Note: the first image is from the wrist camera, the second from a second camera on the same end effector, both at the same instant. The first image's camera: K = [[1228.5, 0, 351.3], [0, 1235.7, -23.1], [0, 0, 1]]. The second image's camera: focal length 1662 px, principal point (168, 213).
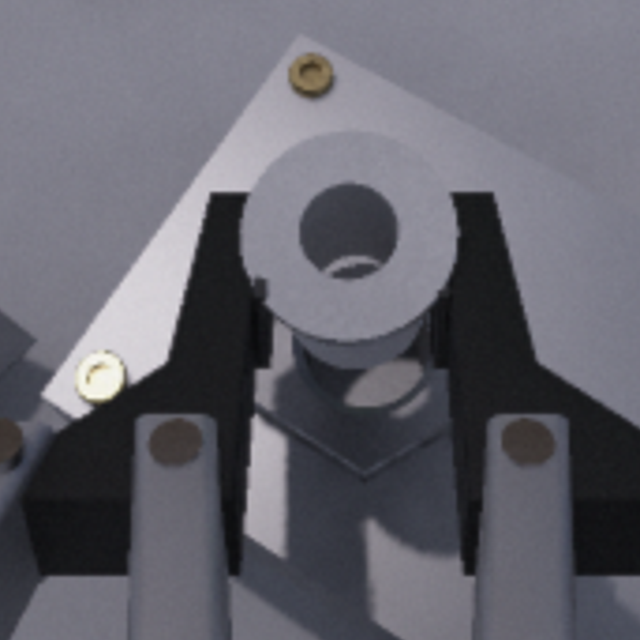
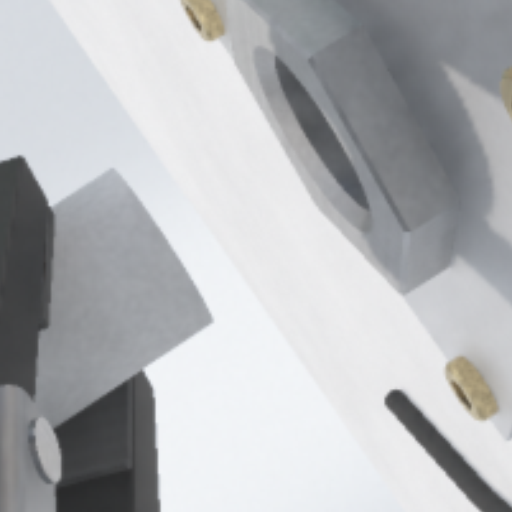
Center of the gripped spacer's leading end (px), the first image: (356, 298)
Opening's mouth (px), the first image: (366, 337)
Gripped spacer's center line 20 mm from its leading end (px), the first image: (349, 238)
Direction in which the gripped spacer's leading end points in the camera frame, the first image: [0.04, 0.52, 0.85]
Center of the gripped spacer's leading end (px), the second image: (162, 245)
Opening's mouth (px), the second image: (311, 140)
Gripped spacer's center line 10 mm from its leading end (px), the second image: (66, 307)
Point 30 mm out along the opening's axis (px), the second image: (19, 318)
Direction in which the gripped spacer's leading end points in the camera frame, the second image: [0.83, -0.55, 0.09]
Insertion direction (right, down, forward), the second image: [0.85, -0.52, 0.11]
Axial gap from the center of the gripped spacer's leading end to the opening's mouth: 16.0 mm
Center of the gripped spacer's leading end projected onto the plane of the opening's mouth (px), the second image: (316, 151)
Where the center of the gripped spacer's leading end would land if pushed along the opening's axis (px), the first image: (356, 337)

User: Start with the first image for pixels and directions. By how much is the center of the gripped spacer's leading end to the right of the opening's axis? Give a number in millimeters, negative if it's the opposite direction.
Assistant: -1.3

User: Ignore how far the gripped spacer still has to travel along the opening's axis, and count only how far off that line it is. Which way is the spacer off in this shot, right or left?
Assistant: It's off to the left.

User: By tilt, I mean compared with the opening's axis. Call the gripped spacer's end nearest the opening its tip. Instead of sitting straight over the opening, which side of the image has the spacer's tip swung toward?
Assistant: Right

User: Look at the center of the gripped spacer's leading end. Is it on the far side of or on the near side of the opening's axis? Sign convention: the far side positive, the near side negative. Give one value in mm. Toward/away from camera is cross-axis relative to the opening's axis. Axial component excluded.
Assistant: 0.0

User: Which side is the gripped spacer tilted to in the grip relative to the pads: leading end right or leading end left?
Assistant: Right
